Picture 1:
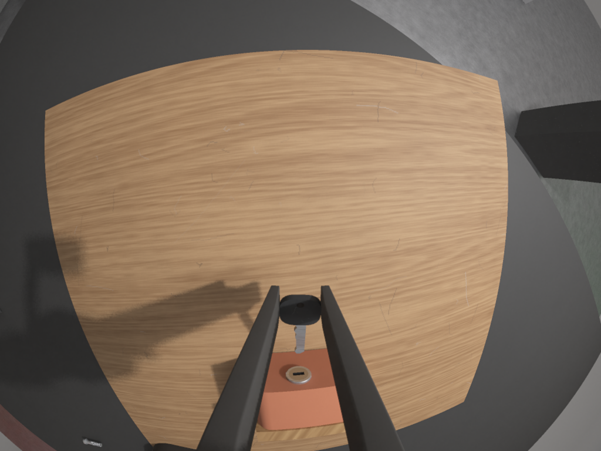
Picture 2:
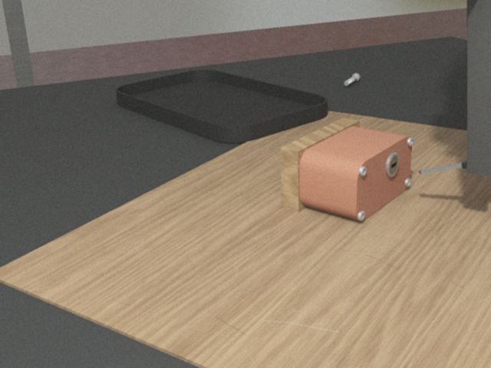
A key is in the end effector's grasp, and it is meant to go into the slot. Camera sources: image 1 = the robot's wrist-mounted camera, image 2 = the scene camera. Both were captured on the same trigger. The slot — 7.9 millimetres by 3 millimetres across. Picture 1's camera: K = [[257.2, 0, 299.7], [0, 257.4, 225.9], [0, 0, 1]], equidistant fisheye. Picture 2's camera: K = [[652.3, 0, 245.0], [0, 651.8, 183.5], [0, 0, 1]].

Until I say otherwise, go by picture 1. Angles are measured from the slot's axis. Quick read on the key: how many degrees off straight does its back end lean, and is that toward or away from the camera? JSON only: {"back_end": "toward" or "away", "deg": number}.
{"back_end": "toward", "deg": 21}
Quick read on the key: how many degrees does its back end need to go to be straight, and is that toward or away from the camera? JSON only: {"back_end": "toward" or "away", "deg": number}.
{"back_end": "away", "deg": 21}
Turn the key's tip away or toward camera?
toward
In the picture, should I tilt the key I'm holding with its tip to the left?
No
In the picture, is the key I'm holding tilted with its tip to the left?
Yes
